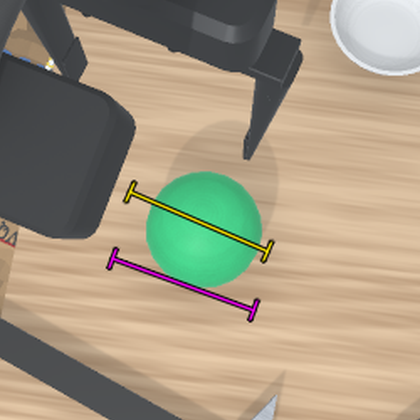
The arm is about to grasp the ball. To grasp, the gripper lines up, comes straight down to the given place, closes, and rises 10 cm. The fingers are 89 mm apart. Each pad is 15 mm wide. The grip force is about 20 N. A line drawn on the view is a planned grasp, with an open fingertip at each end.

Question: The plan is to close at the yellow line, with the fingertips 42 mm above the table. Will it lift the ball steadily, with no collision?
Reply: Yes
